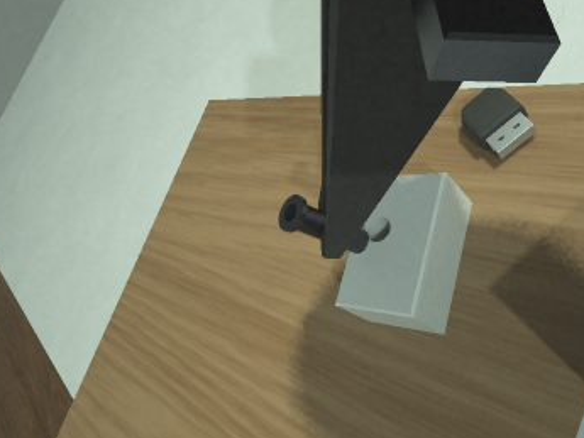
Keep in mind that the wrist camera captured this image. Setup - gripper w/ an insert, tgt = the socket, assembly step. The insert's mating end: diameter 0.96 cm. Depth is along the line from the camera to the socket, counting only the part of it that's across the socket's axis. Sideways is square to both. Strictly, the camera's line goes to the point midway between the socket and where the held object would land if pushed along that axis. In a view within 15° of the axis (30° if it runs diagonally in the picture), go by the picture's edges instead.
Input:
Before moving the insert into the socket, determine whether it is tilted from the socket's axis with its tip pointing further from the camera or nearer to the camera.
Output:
nearer

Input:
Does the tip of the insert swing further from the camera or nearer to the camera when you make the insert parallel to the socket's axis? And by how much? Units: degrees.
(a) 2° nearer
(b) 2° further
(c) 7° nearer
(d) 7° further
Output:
d

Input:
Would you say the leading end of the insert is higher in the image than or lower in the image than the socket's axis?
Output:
lower
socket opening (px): (378, 229)
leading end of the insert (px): (359, 241)
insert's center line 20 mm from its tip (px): (320, 225)
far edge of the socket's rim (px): (370, 223)
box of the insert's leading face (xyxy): [350, 229, 368, 253]
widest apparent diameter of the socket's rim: 27 px
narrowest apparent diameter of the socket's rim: 21 px
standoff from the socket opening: 7 mm
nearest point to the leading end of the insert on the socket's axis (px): (369, 222)
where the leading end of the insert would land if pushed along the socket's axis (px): (368, 247)
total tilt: 11°
